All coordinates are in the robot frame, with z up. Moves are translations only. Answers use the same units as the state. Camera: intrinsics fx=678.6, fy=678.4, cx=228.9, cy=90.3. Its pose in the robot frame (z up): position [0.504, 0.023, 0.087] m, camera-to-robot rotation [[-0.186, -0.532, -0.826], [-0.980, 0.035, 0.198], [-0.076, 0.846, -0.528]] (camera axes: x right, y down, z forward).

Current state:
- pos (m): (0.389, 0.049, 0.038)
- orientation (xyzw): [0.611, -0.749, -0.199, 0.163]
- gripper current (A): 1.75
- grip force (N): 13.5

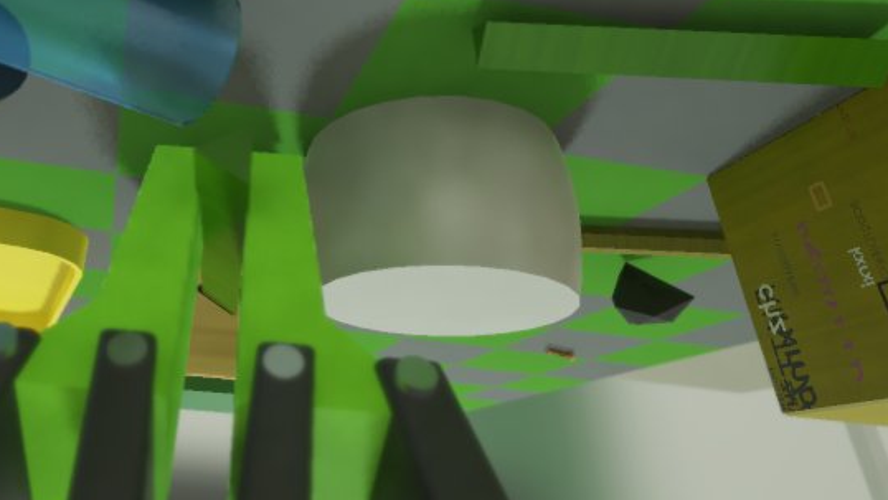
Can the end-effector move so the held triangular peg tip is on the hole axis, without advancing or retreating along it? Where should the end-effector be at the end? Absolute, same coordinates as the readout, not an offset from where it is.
(0.389, 0.051, 0.035)
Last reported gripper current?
1.75 A
